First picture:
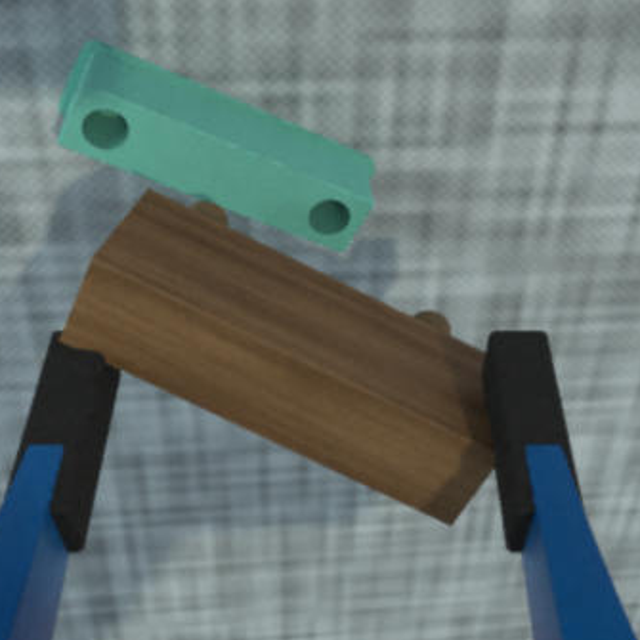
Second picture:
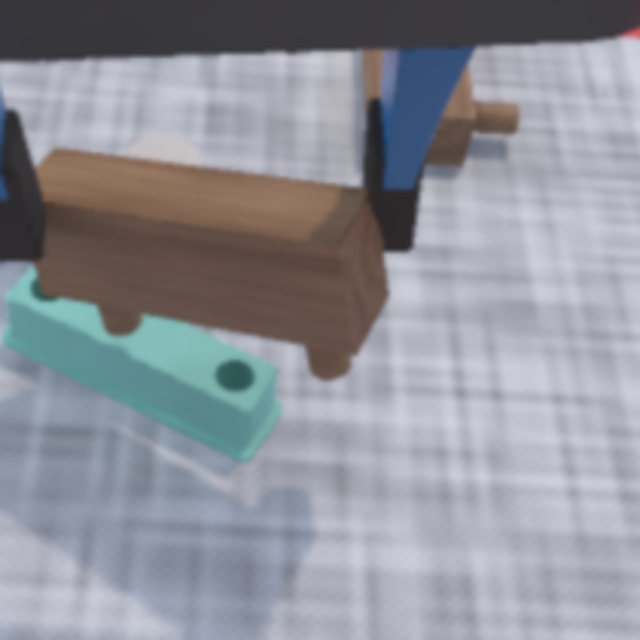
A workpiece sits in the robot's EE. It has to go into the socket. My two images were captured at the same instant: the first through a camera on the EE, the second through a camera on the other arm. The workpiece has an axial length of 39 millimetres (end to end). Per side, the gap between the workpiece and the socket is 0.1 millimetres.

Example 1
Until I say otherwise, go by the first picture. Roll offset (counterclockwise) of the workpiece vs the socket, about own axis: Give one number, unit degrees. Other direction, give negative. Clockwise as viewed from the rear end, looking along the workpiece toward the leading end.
+3
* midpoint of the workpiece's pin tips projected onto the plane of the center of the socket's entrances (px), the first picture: (314, 231)
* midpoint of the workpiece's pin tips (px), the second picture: (223, 345)
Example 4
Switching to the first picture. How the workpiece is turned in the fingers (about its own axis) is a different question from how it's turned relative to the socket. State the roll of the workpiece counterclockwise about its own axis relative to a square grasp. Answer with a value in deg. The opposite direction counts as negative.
-25
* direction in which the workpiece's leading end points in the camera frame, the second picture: [0.19, 0.77, 0.61]
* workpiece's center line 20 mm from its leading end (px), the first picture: (301, 330)
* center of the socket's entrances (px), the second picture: (139, 330)
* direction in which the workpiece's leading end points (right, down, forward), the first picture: [0.14, -0.41, 0.90]
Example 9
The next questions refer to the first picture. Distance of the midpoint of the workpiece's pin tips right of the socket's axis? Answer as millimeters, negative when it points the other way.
+17.7
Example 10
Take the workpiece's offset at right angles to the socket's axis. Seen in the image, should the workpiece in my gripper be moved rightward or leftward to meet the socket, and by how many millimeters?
Leftward, 17.7 mm
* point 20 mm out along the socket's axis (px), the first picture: (221, 234)
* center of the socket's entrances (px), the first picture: (222, 175)
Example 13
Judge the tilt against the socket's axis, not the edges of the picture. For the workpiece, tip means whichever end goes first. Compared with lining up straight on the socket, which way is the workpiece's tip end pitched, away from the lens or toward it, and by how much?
Away from the lens, 9°
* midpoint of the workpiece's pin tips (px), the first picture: (319, 274)
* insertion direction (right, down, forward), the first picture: [-0.10, -0.54, 0.83]
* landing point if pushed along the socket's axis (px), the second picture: (220, 387)
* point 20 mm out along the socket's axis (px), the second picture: (139, 269)
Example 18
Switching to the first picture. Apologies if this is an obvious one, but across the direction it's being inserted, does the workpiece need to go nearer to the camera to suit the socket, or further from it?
nearer
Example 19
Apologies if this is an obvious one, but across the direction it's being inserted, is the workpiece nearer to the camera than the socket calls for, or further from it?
further
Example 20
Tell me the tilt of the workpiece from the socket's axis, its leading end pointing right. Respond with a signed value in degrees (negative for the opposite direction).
+14
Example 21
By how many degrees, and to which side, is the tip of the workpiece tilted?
14° to the right
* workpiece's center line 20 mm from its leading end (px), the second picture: (203, 271)
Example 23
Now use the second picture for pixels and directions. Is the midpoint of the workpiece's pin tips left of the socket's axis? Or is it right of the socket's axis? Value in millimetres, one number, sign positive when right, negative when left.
+17.7
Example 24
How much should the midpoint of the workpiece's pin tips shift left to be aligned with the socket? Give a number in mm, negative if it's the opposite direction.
+17.7
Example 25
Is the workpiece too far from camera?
No
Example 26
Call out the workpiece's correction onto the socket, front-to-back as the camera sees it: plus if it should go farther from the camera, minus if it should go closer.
+14.8 mm
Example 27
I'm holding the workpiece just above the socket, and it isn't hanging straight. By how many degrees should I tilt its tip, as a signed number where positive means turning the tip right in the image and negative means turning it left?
-14°
